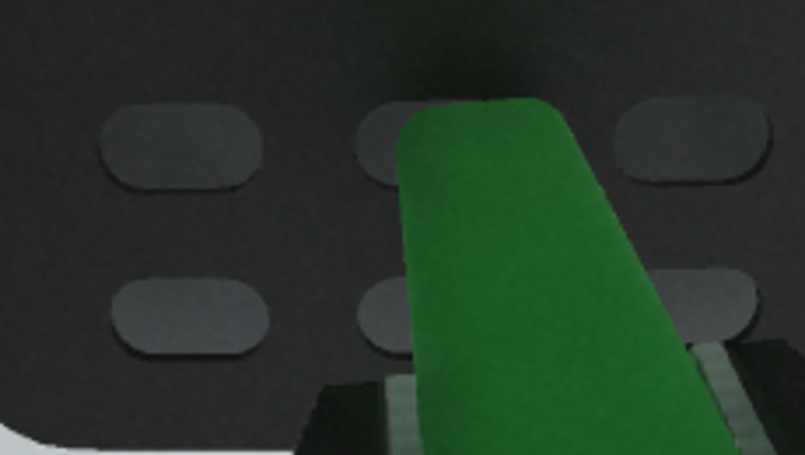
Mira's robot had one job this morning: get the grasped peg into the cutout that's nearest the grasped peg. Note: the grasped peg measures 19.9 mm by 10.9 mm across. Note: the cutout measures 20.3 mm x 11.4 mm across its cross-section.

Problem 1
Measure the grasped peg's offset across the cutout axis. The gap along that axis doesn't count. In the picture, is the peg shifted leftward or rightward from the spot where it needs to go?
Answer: It's shifted rightward.

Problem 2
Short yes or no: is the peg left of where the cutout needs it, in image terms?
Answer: No

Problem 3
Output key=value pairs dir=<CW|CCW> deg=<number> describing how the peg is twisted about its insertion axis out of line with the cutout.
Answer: dir=CCW deg=5

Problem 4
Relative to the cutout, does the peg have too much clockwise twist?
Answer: No.

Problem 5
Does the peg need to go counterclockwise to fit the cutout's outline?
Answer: No

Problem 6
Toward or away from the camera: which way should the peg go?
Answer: Away from the camera

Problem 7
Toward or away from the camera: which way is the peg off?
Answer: Toward the camera
